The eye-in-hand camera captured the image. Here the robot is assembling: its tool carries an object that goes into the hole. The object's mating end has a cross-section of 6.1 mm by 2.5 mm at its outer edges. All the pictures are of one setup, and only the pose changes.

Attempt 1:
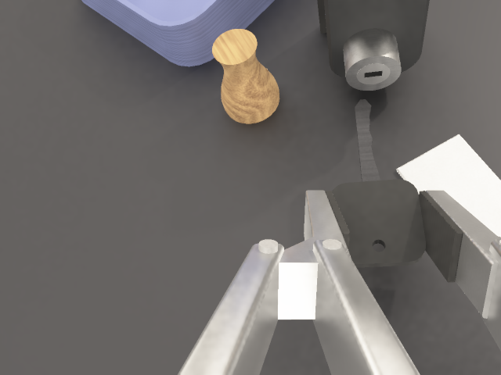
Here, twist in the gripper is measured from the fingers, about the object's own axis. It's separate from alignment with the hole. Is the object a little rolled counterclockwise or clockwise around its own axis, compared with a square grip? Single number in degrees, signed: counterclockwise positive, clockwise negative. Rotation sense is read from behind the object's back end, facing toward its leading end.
11
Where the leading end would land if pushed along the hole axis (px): (359, 75)
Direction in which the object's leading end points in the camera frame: [0.01, -0.90, 0.44]

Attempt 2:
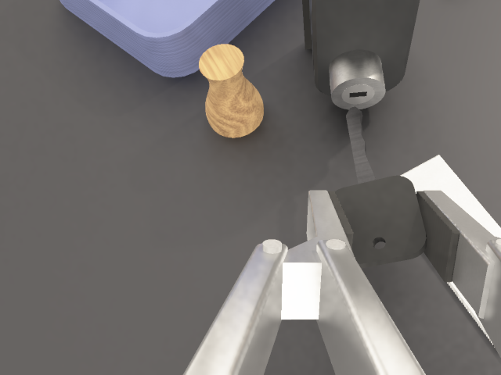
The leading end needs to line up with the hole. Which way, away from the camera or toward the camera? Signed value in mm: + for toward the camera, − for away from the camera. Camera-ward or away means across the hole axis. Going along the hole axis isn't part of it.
-0.6
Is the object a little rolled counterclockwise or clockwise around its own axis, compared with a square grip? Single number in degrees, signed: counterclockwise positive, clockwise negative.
23
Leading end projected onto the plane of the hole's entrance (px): (351, 94)
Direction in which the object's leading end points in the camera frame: [-0.04, -0.84, 0.54]

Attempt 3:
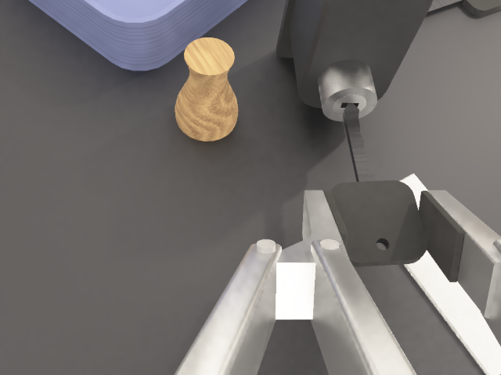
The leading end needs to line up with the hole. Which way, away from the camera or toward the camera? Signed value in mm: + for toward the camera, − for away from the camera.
0.0
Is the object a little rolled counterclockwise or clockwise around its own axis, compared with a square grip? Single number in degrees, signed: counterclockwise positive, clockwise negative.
-2
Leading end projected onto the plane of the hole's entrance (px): (349, 105)
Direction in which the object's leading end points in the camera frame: [-0.08, -0.87, 0.49]

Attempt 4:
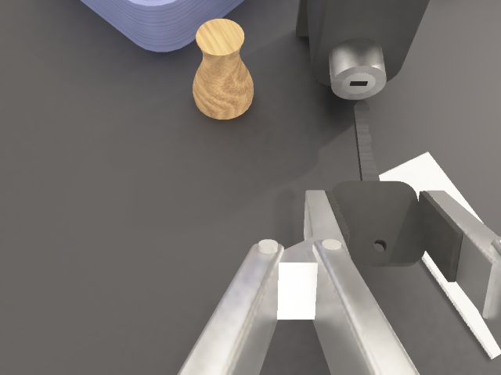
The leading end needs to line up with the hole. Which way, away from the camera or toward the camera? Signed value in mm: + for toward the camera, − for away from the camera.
0.0
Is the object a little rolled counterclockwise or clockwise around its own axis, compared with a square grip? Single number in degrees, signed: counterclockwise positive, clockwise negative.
0
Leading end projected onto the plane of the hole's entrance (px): (358, 83)
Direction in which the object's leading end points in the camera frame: [-0.01, -0.90, 0.45]

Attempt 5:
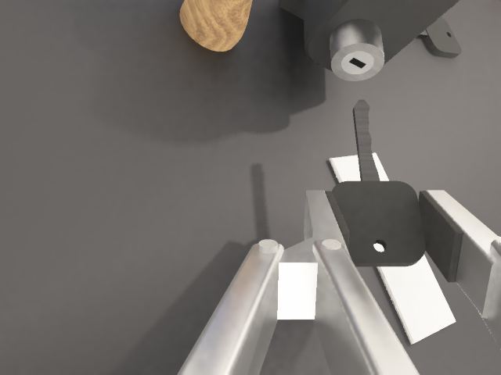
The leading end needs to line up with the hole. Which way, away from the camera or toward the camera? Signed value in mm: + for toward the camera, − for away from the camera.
0.1
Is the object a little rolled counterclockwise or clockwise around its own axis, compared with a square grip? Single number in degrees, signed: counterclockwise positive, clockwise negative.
0
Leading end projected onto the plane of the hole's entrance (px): (357, 63)
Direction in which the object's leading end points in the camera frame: [-0.01, -0.90, 0.45]

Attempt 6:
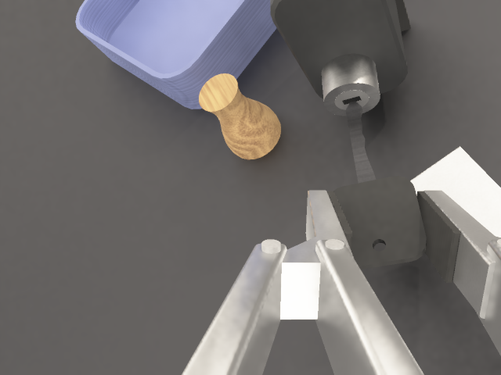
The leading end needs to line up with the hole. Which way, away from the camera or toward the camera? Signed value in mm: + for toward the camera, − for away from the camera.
1.8
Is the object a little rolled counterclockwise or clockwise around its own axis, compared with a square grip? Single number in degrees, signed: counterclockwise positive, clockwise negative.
20
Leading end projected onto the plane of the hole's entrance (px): (353, 102)
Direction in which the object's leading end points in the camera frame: [-0.06, -0.88, 0.47]

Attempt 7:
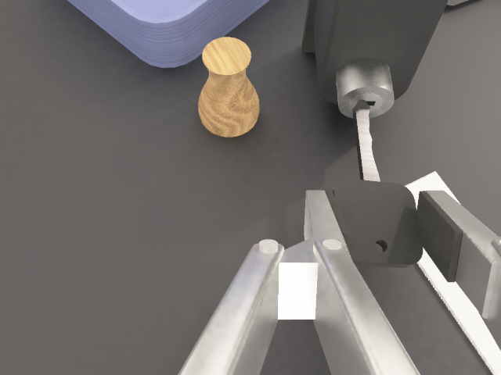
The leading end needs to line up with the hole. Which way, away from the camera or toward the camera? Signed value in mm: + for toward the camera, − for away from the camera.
-2.3
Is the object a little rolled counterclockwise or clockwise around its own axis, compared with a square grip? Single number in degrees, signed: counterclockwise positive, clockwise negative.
-11
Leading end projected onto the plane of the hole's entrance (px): (360, 100)
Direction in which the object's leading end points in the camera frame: [-0.01, -0.90, 0.45]

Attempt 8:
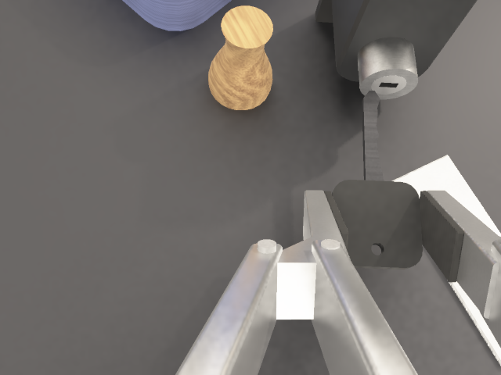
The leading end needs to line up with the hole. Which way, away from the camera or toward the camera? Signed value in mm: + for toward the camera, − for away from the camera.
-2.9
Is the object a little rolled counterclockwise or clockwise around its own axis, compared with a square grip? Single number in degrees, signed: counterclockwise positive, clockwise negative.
0
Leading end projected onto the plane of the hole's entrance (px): (370, 83)
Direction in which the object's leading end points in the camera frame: [0.04, -0.95, 0.30]
